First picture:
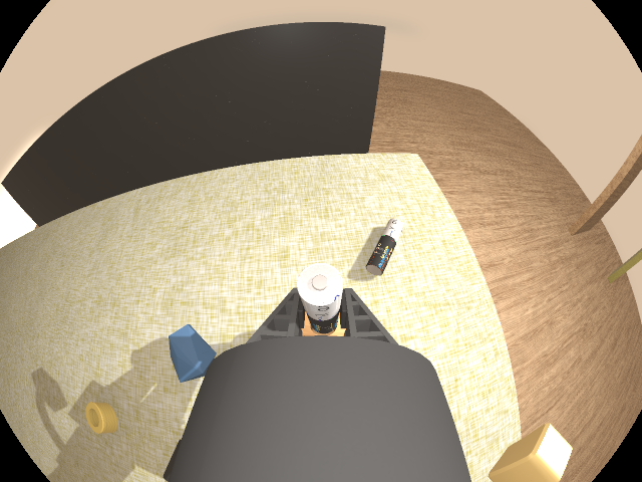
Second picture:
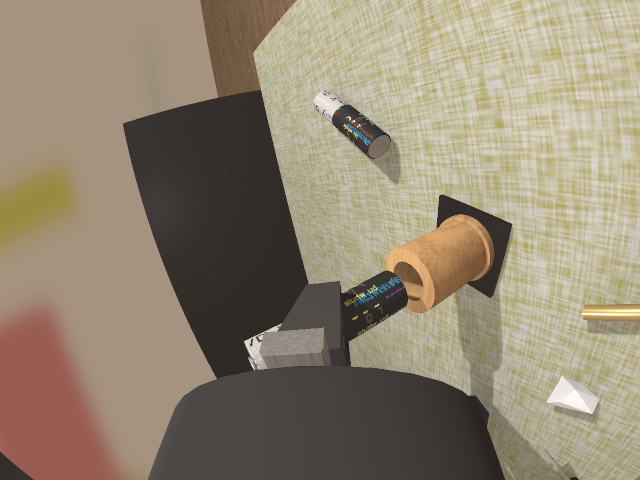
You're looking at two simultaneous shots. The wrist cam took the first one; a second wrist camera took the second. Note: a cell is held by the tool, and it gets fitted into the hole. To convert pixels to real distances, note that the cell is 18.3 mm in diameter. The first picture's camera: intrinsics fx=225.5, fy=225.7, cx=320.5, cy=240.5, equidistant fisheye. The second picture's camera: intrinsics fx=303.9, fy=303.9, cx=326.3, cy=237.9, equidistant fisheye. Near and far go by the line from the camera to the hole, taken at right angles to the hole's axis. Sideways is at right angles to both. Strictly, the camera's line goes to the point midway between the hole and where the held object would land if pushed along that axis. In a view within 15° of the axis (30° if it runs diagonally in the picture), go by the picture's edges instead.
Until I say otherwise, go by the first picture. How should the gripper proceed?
It's lined up and straight, so slide it straight in.
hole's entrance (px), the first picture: [323, 323]
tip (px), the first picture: [323, 320]
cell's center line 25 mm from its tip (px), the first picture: [322, 310]
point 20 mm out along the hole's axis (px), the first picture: [323, 316]
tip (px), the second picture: [394, 289]
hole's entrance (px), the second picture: [408, 281]
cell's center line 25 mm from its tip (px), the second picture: [346, 316]
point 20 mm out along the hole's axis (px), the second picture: [373, 301]
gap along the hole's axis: 9 mm
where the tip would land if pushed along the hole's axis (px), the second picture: [408, 281]
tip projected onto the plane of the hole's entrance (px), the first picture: [323, 323]
